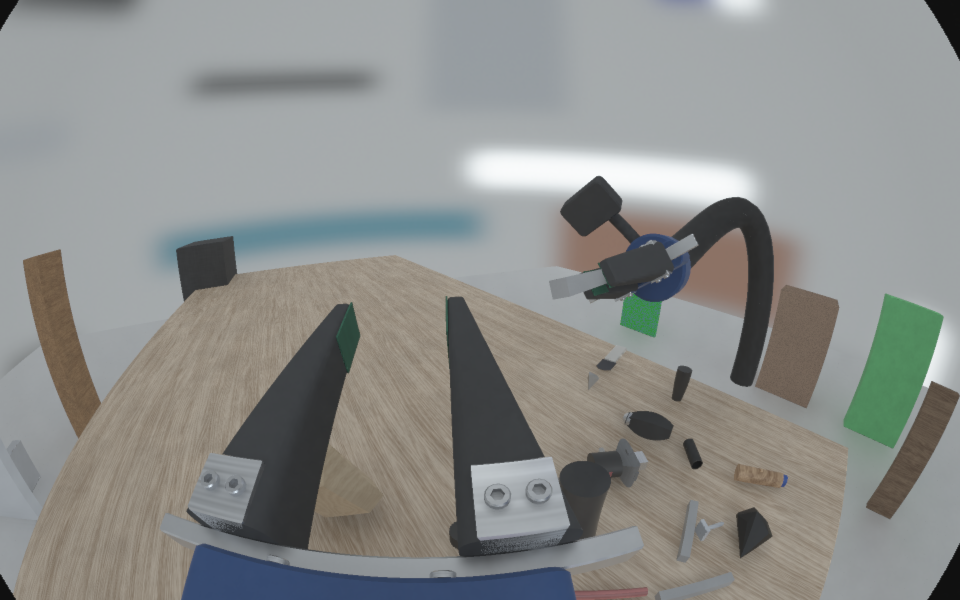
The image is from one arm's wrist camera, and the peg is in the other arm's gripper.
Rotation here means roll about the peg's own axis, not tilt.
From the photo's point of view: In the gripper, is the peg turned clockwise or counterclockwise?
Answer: Clockwise
